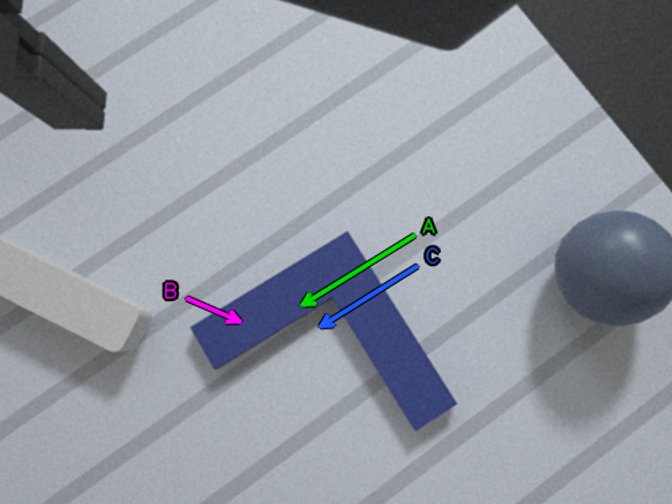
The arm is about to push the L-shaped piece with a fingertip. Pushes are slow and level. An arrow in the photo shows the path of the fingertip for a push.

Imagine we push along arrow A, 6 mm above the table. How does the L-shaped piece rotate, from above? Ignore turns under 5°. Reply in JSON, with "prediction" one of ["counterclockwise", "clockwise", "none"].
{"prediction": "counterclockwise"}

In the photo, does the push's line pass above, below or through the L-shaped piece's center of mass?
Above it

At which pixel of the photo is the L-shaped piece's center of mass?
[332, 322]

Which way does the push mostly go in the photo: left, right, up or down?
left

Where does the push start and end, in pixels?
From [413, 235] to [302, 304]
